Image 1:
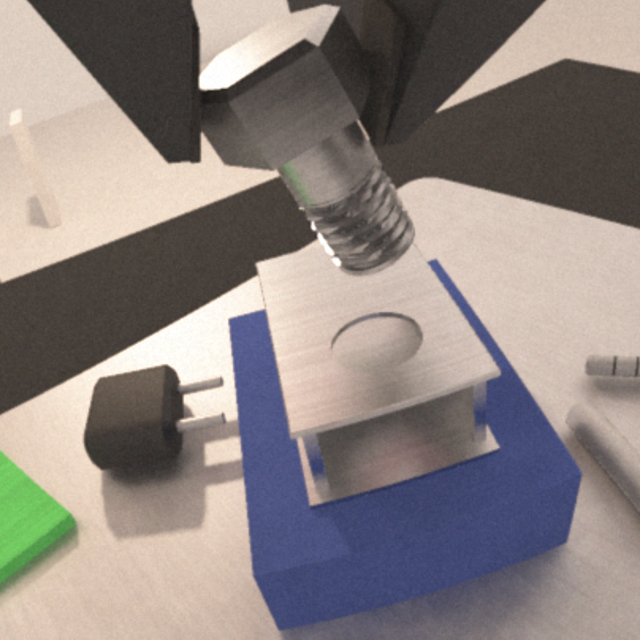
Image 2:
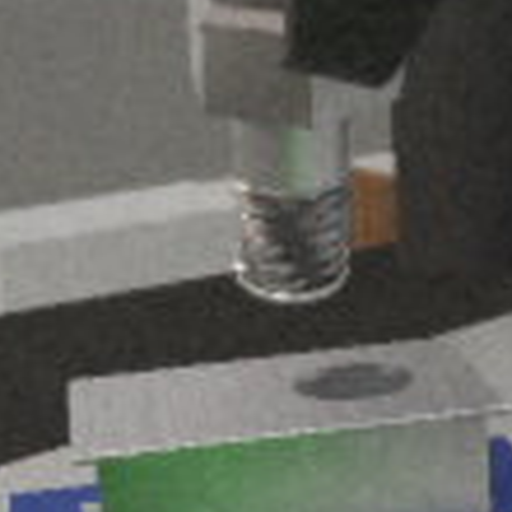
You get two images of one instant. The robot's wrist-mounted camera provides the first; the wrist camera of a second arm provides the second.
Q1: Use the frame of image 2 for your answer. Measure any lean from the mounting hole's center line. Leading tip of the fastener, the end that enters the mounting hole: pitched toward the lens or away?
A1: Away
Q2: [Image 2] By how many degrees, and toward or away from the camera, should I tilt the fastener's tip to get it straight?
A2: 16 degrees, toward the camera.
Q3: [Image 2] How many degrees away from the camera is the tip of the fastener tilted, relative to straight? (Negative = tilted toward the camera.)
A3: 16°
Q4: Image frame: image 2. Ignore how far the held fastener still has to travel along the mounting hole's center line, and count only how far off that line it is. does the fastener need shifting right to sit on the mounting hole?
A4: yes
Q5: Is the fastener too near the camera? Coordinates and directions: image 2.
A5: No
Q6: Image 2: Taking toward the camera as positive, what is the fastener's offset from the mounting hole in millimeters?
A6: -4 mm
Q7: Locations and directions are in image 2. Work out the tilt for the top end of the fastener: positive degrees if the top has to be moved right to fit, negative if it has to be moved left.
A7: -4°
